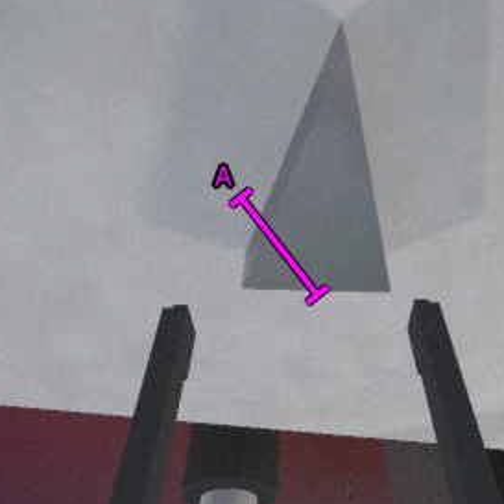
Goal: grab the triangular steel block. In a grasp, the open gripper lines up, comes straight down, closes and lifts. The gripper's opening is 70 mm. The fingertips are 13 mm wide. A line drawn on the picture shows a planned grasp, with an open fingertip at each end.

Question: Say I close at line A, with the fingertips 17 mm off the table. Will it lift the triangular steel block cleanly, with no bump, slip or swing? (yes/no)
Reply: no
